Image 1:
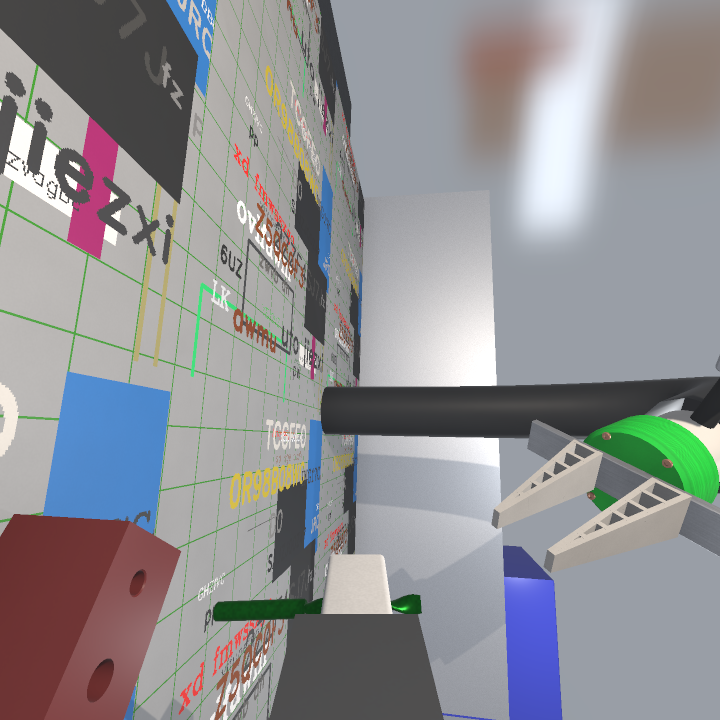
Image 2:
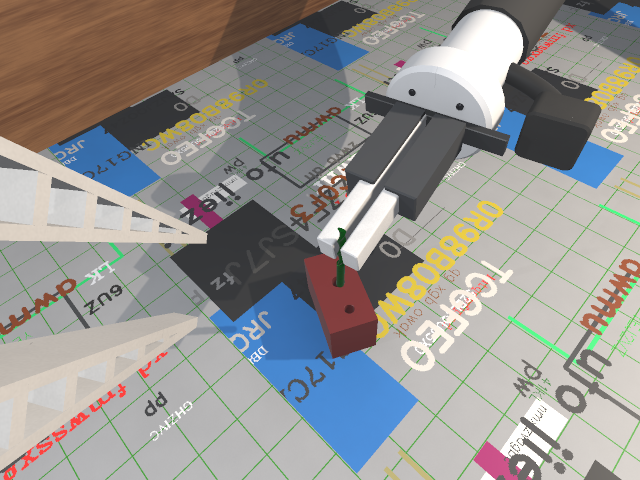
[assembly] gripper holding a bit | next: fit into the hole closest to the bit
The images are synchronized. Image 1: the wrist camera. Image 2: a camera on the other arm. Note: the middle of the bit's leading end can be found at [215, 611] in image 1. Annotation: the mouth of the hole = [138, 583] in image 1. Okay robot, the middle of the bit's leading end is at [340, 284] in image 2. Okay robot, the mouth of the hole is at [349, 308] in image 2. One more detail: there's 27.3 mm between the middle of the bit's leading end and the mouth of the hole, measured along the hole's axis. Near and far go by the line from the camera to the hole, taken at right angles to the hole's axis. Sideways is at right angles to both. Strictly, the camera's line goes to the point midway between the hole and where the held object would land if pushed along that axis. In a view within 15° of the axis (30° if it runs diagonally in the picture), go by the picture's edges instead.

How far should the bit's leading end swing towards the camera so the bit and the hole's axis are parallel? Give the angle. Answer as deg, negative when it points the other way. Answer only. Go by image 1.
0
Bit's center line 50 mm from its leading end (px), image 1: [371, 606]
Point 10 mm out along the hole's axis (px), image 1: [166, 585]
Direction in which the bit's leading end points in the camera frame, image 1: [-0.99, 0.09, 0.09]
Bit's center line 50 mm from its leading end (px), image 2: [341, 245]
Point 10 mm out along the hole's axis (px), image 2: [349, 301]
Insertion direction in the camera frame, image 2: [0.06, 0.62, 0.78]
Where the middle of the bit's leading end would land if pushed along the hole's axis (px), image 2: [341, 304]
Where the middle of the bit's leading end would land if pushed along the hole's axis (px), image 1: [138, 604]
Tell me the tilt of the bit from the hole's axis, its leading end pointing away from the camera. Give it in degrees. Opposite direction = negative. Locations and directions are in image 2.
6
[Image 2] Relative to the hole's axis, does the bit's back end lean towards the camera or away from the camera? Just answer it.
Towards
